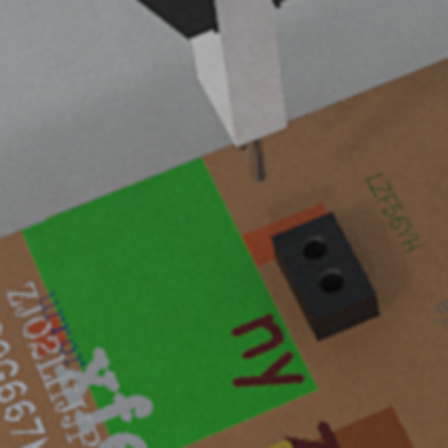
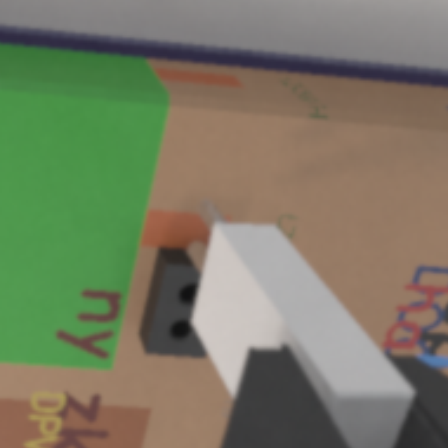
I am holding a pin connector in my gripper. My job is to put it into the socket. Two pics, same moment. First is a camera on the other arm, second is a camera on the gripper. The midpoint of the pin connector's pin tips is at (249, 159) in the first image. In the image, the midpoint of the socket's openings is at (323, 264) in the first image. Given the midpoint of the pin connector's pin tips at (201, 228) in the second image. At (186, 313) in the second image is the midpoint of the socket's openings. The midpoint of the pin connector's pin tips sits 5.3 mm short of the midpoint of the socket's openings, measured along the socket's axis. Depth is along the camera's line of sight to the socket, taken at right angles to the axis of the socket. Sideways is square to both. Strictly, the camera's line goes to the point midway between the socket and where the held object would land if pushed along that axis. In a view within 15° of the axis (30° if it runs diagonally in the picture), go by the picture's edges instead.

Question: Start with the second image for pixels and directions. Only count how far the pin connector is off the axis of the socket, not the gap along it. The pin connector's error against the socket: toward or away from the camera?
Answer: Toward
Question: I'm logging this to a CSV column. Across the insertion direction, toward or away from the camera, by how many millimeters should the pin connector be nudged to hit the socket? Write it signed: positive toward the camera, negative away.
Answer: -12.9
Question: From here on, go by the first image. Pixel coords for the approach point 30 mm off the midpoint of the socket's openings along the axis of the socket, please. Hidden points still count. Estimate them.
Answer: (293, 103)
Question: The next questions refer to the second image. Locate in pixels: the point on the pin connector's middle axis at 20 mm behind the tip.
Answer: (267, 326)
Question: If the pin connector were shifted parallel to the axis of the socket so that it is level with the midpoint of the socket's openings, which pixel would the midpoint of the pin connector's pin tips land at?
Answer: (189, 208)
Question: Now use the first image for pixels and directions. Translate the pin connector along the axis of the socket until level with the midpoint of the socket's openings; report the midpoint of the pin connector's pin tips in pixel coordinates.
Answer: (255, 186)
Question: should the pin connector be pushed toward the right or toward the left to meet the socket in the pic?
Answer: toward the right
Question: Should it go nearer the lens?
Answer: Yes
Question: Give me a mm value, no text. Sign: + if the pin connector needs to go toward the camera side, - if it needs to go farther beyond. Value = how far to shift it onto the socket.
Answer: 12.8
